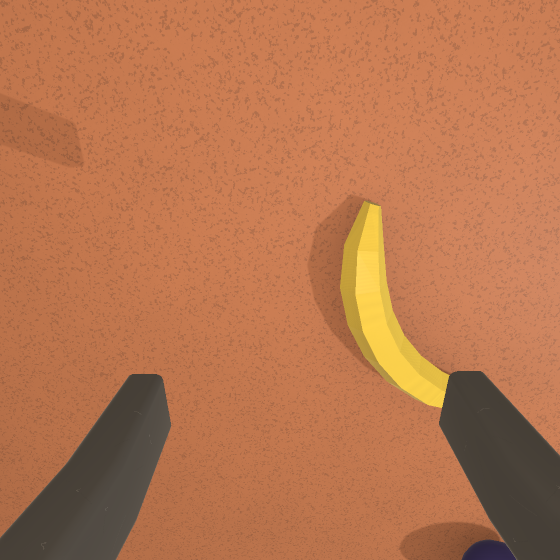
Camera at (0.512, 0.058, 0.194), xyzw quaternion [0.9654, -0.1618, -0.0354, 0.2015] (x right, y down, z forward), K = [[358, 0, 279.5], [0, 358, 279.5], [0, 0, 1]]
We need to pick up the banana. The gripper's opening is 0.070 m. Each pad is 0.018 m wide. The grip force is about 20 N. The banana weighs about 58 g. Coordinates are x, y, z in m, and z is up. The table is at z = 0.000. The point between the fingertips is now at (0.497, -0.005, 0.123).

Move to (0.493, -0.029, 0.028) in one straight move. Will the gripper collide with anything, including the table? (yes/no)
no

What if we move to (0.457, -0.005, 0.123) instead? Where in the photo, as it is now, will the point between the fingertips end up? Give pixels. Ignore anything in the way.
(163, 437)

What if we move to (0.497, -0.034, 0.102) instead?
(327, 420)

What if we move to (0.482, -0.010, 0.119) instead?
(258, 417)
